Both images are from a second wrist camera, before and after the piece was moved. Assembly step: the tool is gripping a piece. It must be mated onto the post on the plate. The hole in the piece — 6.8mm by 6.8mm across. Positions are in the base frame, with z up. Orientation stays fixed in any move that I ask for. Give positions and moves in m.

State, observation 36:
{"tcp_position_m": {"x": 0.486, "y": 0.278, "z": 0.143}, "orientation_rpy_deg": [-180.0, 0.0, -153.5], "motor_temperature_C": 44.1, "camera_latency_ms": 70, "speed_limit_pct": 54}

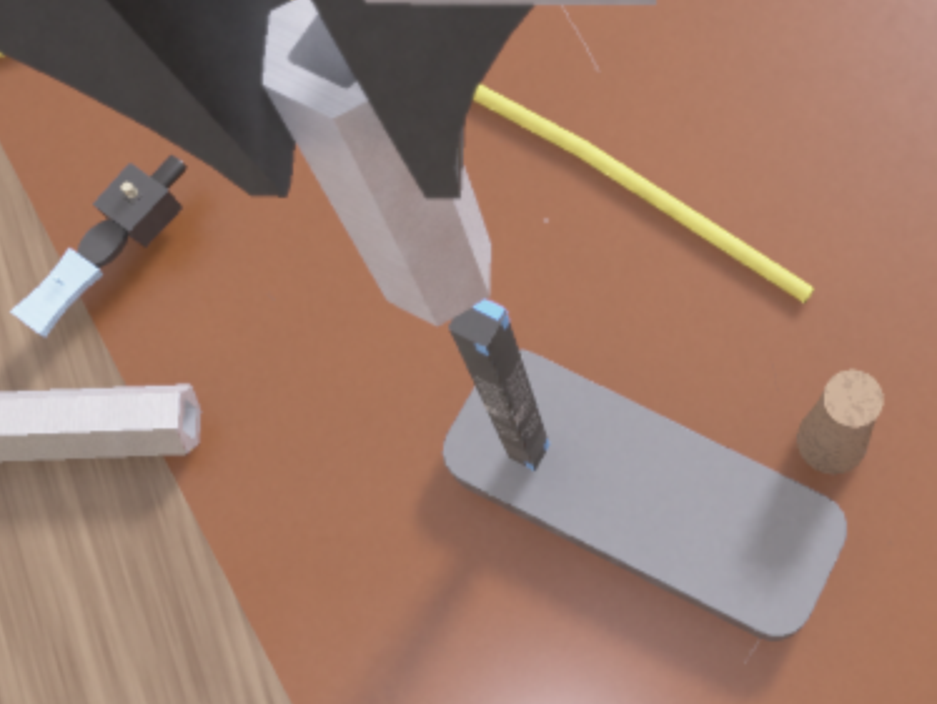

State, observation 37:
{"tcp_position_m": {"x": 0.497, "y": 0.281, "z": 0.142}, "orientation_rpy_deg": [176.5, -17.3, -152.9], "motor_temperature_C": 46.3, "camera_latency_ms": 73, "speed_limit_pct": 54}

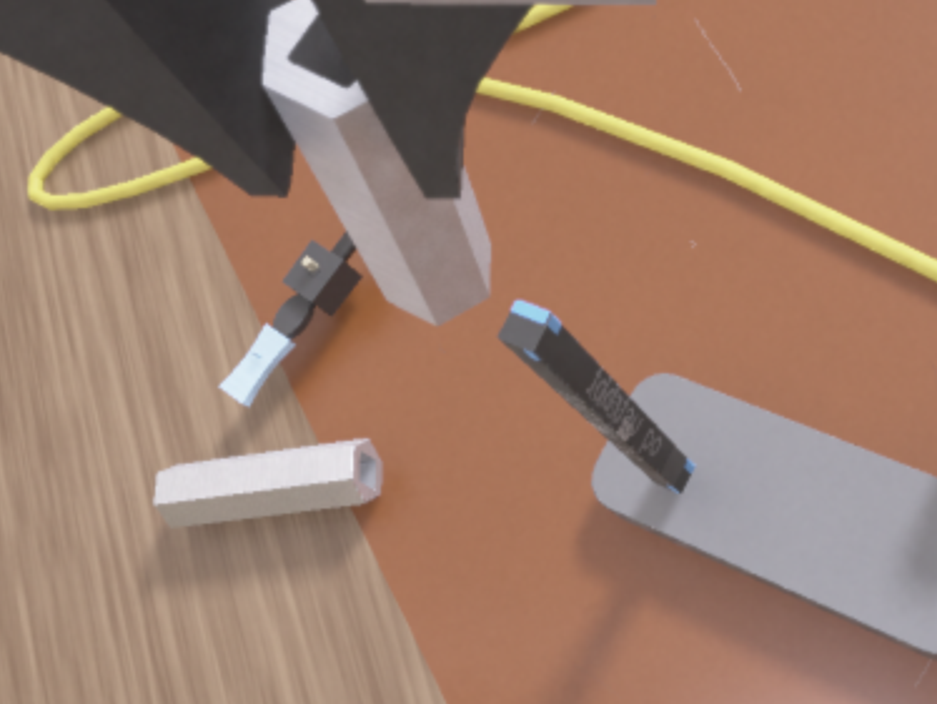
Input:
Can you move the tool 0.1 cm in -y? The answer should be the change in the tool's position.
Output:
{"x": 0.000, "y": -0.001, "z": 0.000}

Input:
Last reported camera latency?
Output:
73 ms
